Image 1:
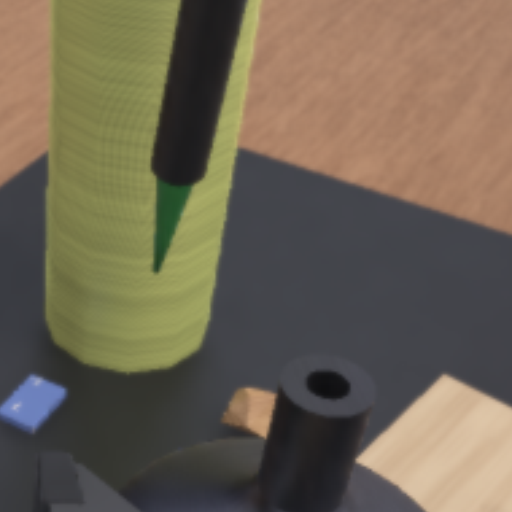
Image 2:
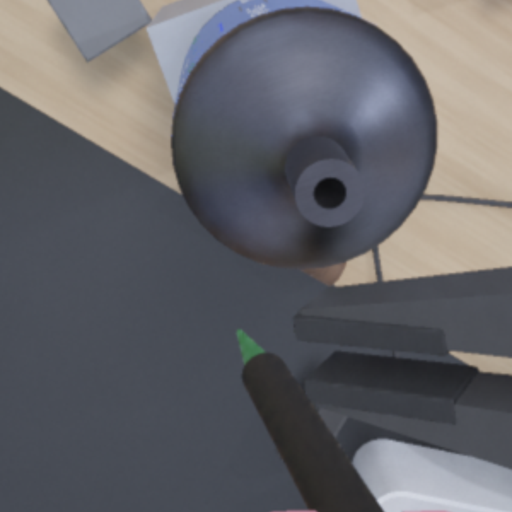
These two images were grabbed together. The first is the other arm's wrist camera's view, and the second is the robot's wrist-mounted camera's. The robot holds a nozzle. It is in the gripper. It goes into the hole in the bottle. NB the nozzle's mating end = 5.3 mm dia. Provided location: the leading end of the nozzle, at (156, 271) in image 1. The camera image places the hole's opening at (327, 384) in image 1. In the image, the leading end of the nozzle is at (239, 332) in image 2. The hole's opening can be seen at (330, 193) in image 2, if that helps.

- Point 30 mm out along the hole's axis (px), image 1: (380, 192)
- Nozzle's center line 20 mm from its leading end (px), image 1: (178, 166)
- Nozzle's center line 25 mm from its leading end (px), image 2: (272, 387)
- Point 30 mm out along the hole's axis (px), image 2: (358, 248)
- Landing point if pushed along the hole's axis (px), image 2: (238, 324)
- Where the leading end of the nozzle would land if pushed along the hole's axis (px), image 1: (154, 289)
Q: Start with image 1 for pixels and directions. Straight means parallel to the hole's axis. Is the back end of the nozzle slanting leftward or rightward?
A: It slants rightward.
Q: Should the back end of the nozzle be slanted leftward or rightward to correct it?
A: It should be slanted leftward.
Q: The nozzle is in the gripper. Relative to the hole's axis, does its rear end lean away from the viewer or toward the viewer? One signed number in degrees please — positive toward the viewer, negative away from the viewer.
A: +9
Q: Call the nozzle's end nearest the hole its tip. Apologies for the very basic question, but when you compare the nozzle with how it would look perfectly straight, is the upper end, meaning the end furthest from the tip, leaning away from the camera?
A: No
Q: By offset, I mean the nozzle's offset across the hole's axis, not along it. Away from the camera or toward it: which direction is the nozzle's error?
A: Away from the camera.
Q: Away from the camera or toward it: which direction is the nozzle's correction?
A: Toward the camera.
